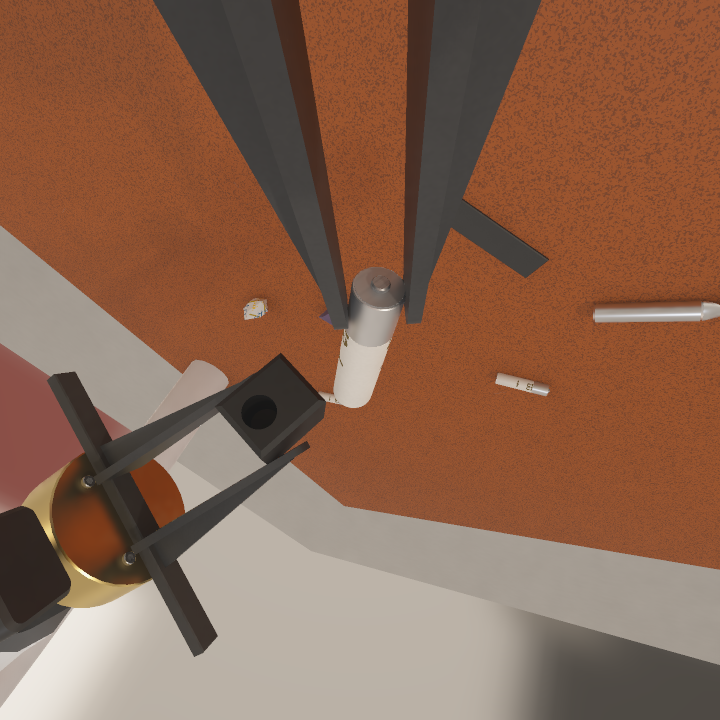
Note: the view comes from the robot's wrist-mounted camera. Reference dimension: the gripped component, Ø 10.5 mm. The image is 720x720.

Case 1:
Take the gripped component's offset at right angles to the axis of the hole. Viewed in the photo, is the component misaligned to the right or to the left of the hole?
Right
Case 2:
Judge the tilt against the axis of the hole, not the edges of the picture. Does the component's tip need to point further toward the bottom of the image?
No
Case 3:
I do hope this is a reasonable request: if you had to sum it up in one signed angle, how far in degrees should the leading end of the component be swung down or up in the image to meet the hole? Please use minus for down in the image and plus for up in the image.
+12°
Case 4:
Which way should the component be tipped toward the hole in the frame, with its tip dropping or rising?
rising
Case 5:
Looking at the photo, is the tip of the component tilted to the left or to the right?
To the left.
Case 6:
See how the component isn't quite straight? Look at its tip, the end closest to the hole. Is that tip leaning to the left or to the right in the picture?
Left
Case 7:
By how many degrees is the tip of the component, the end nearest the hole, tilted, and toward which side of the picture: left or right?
2° to the left
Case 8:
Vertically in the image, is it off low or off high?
High
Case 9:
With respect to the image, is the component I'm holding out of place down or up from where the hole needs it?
up
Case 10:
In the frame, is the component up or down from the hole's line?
It's up from the line in the frame.
